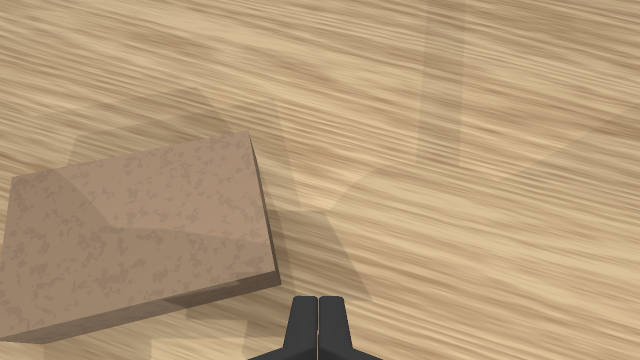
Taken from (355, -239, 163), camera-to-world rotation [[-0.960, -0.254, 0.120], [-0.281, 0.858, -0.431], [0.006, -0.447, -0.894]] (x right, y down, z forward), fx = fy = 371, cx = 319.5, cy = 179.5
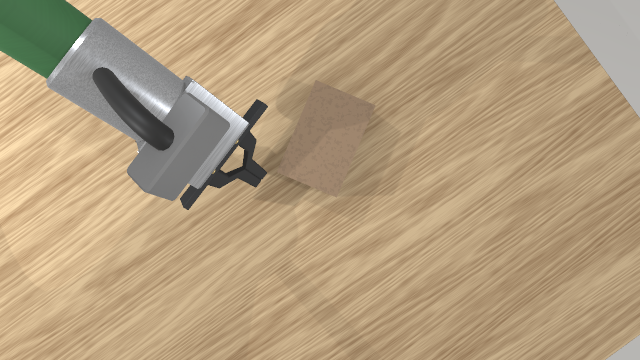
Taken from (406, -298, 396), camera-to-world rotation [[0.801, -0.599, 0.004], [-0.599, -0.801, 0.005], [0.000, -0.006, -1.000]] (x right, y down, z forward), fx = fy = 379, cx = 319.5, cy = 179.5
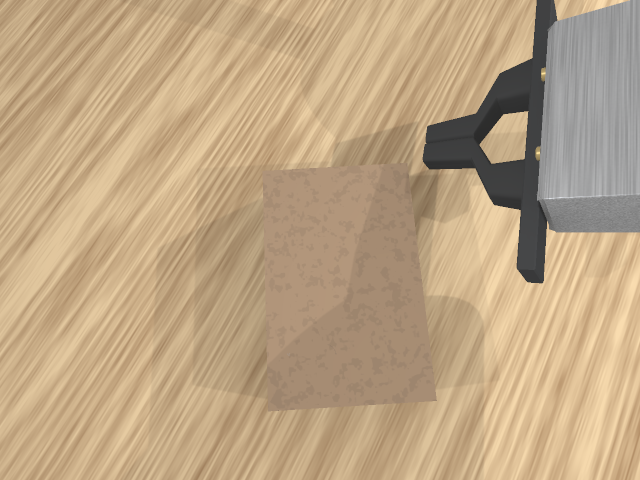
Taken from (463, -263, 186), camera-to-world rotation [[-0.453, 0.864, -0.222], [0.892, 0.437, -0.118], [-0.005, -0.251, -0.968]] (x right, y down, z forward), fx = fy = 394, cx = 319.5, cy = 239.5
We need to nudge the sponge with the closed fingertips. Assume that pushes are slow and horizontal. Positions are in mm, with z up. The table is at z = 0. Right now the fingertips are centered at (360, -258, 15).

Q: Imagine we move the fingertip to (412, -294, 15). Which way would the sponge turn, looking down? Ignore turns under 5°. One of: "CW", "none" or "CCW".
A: CCW

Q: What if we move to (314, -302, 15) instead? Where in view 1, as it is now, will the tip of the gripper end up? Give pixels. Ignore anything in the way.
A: (455, 234)

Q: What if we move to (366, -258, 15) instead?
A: (304, 301)

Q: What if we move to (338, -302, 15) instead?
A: (398, 218)
